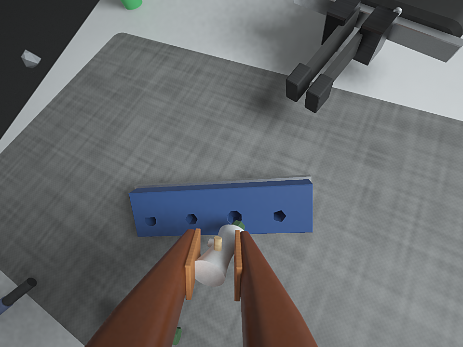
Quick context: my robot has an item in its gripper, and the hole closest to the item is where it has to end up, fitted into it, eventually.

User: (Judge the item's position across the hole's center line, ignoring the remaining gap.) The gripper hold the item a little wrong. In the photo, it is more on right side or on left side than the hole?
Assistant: Right side

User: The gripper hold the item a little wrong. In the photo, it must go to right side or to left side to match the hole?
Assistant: Left side

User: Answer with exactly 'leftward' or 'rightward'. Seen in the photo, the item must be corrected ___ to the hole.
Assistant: leftward

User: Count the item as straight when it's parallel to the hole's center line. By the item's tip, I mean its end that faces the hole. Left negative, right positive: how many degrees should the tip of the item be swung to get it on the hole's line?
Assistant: -14°

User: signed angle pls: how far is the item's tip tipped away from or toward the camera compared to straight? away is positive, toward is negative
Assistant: -3°

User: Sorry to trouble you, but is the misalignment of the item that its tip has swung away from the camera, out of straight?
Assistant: No
